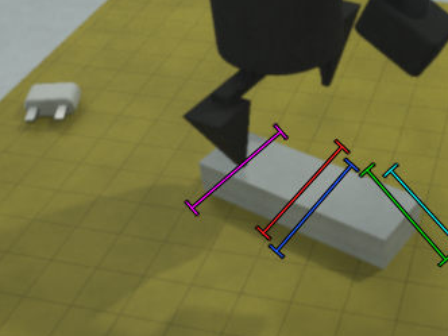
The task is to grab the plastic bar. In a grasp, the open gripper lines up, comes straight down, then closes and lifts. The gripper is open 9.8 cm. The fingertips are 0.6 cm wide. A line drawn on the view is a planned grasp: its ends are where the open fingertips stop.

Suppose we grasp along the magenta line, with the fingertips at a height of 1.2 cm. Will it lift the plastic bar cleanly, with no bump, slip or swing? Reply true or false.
true
